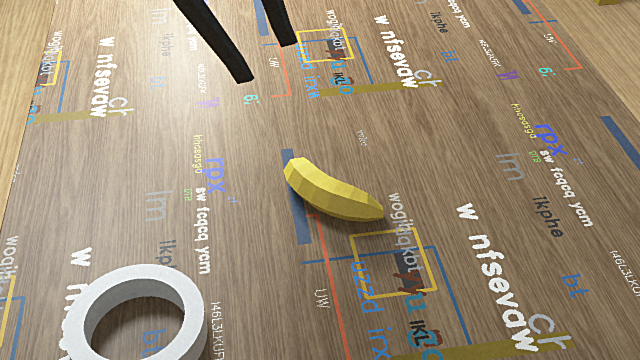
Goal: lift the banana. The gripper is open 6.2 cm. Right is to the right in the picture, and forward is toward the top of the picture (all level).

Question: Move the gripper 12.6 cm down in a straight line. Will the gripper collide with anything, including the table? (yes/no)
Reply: yes
